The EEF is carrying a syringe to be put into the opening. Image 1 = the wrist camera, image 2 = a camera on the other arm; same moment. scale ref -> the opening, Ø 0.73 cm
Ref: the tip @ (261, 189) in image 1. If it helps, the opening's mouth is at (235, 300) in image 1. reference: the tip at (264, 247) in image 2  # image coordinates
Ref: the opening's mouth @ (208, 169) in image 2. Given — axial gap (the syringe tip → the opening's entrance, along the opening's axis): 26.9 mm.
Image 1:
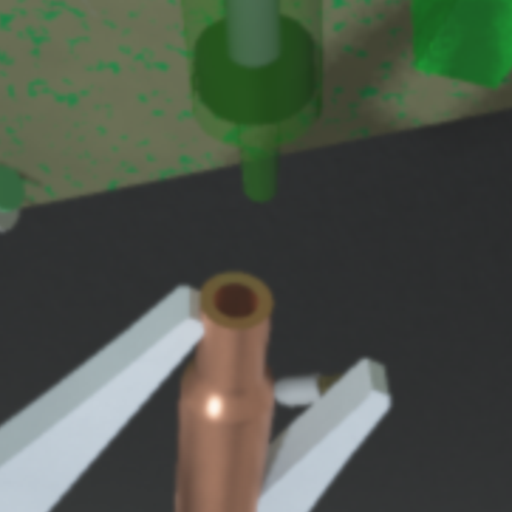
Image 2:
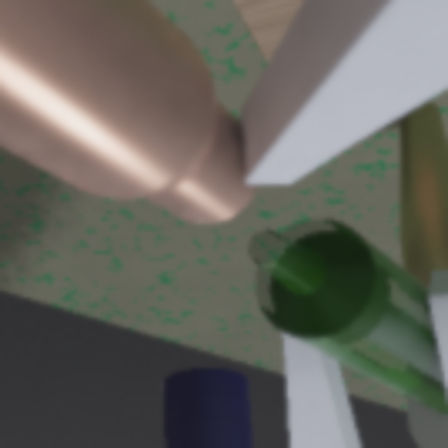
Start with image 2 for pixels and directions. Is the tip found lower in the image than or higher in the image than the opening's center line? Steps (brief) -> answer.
Tip at (264, 247), opening at (208, 169)
Gap along the axis ≈ 26.9 mm
Pushed straight in, it lands at (192, 200)
Its miss has a component of 29.0 px toward the bottom of the picture
Scale that way ≈ 9.25 px/mm
Offset = 29.0 / 9.25 = 3.1 mm
Final answer: Lower

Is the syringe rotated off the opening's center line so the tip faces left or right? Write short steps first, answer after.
Tip at (264, 247)
50 mm back along its center line: (390, 327)
If it were straight, that would be at (353, 303)
The difference has a component of 36.0 px right
At about 6.44 px/mm, that's 36.0 / 6.44 = 5.6 mm
Its back end leans asin(5.6 / 50) = 6° that way, so its tip points left
Final answer: Left

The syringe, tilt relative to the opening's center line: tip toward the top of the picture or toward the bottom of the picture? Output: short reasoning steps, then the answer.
Tip at (264, 247)
50 mm back along its center line: (390, 327)
If it were straight, that would be at (353, 303)
The difference has a component of 26.4 px toward the bottom of the picture
At about 6.23 px/mm, that's 26.4 / 6.23 = 4.2 mm
Its back end leans asin(4.2 / 50) = 5° that way, so its tip points toward the top of the picture
Final answer: Up

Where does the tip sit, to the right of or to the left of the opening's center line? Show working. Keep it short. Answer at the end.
Tip at (264, 247), opening at (208, 169)
Gap along the axis ≈ 26.9 mm
Pushed straight in, it lands at (192, 200)
Its miss has a component of 17.3 px left
Scale that way ≈ 9.21 px/mm
Offset = 17.3 / 9.21 = 1.9 mm
Final answer: Left
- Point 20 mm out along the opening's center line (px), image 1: (244, 209)
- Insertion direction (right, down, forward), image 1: [-0.04, 0.81, 0.58]
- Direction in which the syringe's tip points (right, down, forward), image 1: [0.08, 0.76, 0.64]
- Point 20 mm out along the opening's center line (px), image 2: (262, 209)
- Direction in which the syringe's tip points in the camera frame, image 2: [-0.56, -0.24, -0.79]
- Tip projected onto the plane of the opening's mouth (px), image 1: (248, 316)
